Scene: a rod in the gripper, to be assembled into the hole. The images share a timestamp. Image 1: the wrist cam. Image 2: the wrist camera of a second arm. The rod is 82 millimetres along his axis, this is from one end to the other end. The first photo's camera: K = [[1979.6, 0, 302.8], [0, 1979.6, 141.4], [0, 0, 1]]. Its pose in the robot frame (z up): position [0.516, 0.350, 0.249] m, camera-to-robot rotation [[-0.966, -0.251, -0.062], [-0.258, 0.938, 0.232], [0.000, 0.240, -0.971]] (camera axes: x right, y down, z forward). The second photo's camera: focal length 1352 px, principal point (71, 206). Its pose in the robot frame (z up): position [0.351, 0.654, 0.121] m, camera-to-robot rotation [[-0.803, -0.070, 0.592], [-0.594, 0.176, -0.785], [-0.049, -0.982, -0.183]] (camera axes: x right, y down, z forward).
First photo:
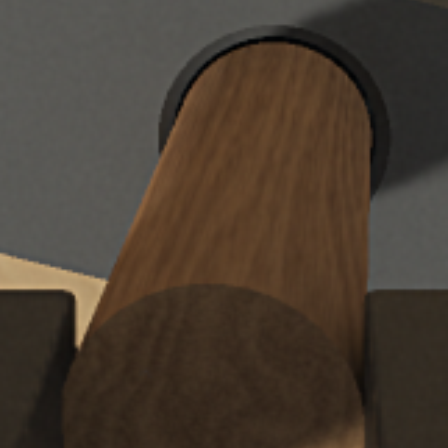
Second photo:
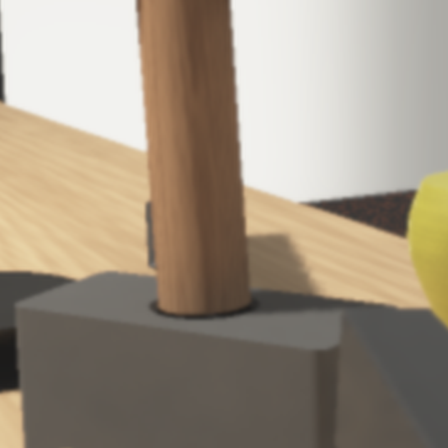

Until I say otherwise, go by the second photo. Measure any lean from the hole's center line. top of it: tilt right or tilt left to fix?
right
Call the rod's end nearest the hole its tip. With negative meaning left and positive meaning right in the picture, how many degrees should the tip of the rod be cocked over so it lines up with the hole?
-2.2°
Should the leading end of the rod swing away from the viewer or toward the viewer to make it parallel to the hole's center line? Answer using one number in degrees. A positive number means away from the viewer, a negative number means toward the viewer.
0.3
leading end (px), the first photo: (274, 137)
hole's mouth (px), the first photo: (274, 139)
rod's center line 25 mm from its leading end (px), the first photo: (260, 200)
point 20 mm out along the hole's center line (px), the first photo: (271, 188)
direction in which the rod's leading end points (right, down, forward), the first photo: [0.04, -0.25, 0.97]
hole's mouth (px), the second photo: (204, 304)
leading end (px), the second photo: (204, 302)
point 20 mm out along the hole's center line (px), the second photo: (201, 218)
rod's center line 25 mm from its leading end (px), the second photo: (196, 193)
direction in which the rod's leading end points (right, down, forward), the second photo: [0.09, 0.98, 0.17]
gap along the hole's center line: 1 mm
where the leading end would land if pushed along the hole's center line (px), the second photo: (204, 304)
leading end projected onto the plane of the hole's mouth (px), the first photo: (274, 136)
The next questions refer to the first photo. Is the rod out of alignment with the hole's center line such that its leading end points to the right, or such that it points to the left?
right
